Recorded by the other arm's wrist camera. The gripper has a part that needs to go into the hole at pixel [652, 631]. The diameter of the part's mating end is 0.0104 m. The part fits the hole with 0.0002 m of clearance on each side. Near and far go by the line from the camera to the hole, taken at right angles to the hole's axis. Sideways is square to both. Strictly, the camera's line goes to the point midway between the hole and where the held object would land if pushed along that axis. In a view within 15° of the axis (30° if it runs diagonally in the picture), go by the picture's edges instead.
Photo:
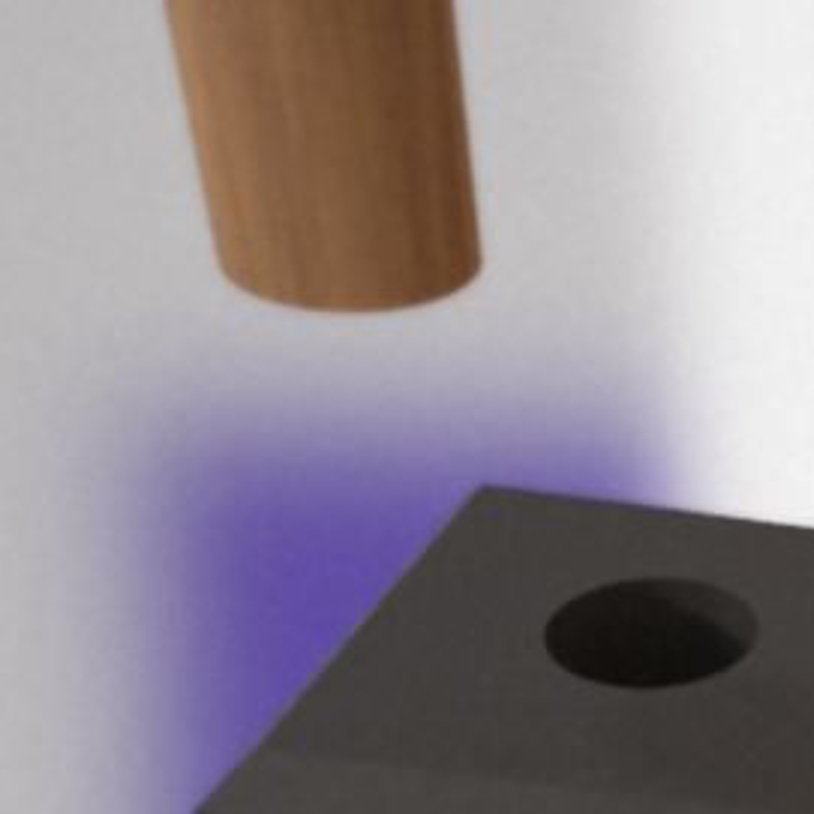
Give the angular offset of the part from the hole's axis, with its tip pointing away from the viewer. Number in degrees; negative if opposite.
3
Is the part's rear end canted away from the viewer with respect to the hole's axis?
no
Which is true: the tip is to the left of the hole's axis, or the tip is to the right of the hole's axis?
left
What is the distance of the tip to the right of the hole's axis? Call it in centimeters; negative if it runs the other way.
-1.05
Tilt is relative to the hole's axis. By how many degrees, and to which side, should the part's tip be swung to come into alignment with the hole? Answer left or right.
2 degrees, right
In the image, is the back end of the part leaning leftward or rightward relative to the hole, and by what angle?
Rightward, 2°
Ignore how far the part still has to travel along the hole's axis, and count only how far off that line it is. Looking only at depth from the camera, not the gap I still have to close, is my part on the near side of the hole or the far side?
It's on the near side.
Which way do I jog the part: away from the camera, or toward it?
away
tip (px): (353, 257)
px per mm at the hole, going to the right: 20.1
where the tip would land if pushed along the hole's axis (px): (433, 661)
